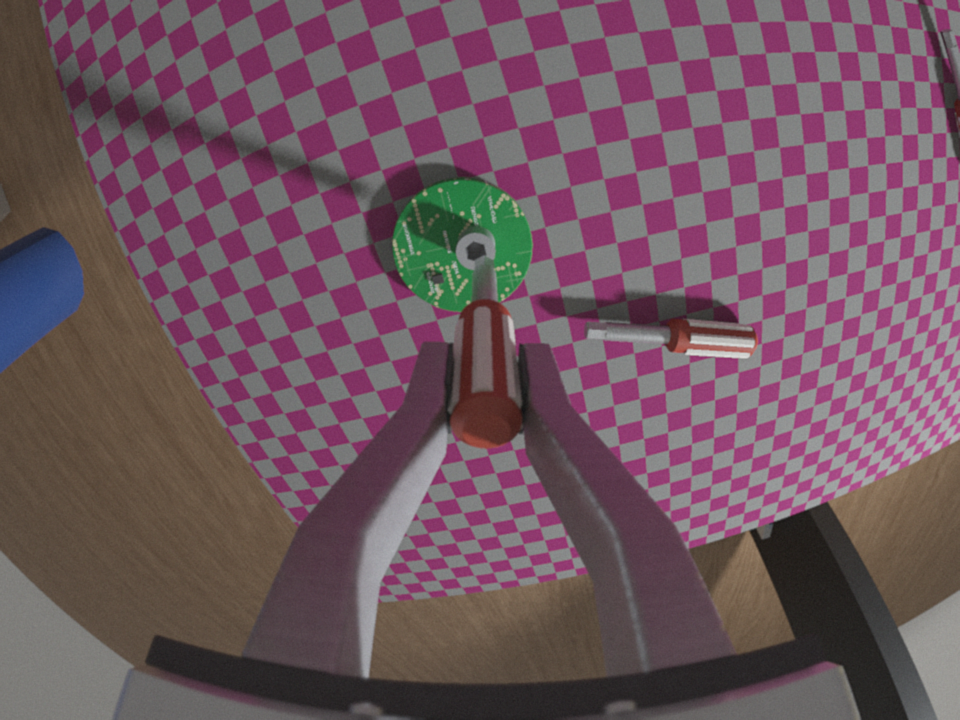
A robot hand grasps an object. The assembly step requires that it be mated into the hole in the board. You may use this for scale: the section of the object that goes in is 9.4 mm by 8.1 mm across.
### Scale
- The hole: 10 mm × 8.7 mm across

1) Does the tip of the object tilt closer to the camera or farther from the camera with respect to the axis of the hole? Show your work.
If it were straight, the object would be seen about 20° from end-on
It's seen about 24° from end-on
Its rear end leans 24 - 20 = 4° farther from the camera, so its tip points closer to the camera
Final answer: Closer
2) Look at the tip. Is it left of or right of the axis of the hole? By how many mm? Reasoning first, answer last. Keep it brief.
Tip at [484, 265], hole at [475, 251]
Gap along the axis ≈ 9.2 mm
Pushed straight in, it lands at [484, 258]
Its miss has a component of 8.6 px right
Scale that way ≈ 2.3 px/mm
Offset = 8.6 / 2.3 = 3.7 mm
Final answer: 3.7 mm right
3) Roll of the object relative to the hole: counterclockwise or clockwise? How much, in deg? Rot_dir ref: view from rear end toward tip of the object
13° clockwise
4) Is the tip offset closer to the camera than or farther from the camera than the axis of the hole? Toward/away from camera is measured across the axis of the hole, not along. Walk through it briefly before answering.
Tip at [484, 265], hole at [475, 251]
Gap along the axis ≈ 9.2 mm
Pushed straight in, it lands at [484, 258]
Its miss has a component of 5.9 px farther from the camera
Scale that way ≈ 2.16 px/mm
Offset = 5.9 / 2.16 = 2.7 mm
Final answer: Farther
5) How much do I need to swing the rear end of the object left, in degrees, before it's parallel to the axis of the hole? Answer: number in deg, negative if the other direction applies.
1
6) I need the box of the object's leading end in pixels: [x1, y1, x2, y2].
[475, 256, 492, 273]
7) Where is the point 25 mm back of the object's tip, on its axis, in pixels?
[484, 291]
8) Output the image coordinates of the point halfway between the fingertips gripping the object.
[485, 368]
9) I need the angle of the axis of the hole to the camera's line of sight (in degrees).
18
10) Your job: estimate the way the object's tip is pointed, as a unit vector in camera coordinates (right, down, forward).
[0.00, -0.58, 0.82]
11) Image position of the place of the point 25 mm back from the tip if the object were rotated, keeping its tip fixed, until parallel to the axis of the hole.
[483, 287]
